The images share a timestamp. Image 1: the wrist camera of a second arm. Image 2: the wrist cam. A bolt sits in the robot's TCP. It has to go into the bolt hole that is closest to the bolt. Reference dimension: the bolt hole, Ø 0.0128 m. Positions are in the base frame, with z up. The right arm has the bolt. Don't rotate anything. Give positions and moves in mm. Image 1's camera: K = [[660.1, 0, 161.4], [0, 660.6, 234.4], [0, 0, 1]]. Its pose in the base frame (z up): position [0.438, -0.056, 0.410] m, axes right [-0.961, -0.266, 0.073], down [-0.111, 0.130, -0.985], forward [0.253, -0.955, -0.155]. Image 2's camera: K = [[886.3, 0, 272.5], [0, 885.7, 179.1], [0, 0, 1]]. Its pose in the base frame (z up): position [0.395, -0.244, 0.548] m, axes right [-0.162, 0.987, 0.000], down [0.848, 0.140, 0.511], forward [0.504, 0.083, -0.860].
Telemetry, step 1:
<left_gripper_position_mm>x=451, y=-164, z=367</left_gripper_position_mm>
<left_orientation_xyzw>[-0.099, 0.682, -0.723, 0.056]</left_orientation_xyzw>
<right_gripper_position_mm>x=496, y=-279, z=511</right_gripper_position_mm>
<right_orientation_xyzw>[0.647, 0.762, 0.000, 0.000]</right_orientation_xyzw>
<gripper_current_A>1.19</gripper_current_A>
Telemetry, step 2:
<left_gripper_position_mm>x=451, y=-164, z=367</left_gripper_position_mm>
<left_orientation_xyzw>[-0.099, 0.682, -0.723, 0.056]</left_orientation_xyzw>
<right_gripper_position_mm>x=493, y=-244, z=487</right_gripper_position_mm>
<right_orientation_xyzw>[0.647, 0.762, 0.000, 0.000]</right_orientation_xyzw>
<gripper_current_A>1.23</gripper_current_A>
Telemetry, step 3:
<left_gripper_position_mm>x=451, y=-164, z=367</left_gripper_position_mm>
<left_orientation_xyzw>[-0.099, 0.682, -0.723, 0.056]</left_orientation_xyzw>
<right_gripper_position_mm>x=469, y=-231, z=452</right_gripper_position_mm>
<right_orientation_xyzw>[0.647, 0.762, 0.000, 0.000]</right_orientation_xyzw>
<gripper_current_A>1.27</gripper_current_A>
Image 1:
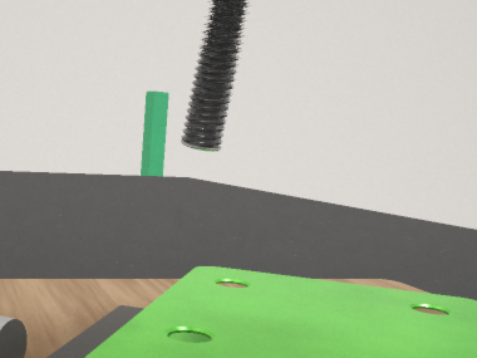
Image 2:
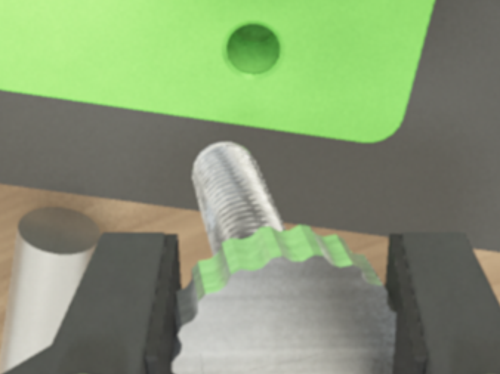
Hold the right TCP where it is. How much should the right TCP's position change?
x=0, y=0, z=0
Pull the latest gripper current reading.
1.27 A
